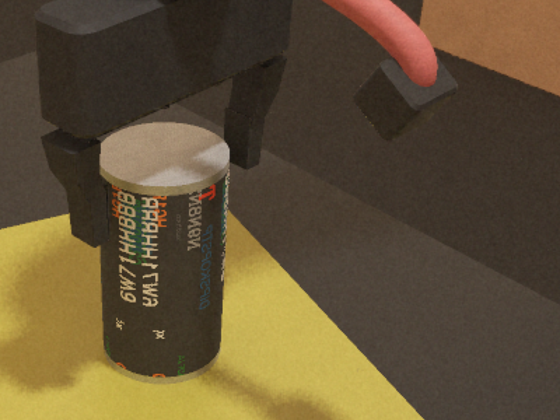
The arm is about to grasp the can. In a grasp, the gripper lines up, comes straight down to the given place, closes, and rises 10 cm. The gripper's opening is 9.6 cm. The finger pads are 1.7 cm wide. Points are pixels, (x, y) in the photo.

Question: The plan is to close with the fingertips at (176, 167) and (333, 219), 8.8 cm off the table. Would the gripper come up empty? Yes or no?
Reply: Yes
